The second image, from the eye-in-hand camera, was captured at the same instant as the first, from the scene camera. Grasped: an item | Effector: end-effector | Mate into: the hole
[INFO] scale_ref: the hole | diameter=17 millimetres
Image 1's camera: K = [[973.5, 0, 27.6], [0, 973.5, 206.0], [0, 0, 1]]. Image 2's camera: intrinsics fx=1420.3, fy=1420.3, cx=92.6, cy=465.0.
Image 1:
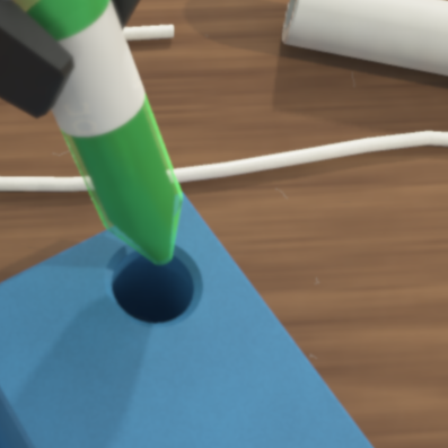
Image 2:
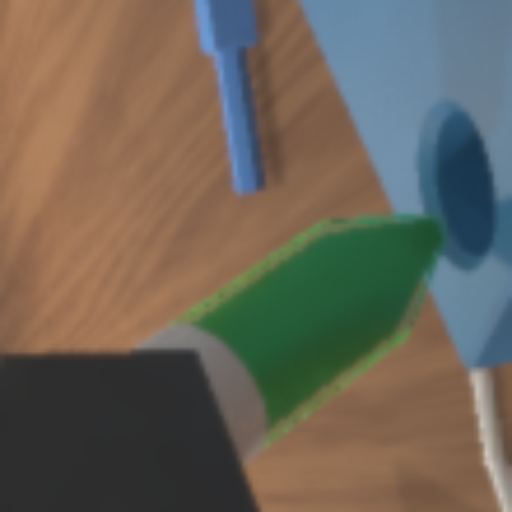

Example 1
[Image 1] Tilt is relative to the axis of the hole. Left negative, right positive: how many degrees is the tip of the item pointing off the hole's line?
27°
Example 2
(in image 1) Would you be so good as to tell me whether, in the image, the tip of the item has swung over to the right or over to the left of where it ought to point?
It has swung 27° over to the right.
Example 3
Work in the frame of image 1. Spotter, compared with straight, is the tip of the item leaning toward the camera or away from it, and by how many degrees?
Toward the camera, 11°
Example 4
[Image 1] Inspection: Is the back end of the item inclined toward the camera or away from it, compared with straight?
The back end is inclined 11° away from the camera.
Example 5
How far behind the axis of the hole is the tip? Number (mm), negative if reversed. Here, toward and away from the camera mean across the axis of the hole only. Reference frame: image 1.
5
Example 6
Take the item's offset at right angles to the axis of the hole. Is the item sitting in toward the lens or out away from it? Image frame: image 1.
out
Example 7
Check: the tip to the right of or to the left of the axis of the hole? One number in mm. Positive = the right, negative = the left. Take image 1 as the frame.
0
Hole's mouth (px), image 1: x=153, y=282
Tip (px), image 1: x=162, y=257
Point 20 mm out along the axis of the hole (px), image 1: x=167, y=235
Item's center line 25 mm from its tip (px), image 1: x=125, y=167
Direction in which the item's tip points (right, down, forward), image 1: [0.36, 0.71, 0.61]
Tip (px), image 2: x=434, y=228
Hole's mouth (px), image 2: x=454, y=186
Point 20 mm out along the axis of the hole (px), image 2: x=293, y=220
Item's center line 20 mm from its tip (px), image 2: x=326, y=306
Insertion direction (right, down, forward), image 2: [0.96, -0.22, 0.15]
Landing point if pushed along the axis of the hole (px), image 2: x=455, y=224
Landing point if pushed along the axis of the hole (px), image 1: x=160, y=263
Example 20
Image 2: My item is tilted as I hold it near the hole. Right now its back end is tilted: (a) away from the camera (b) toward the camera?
b
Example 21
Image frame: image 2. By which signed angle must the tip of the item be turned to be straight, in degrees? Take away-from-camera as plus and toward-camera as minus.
-24°
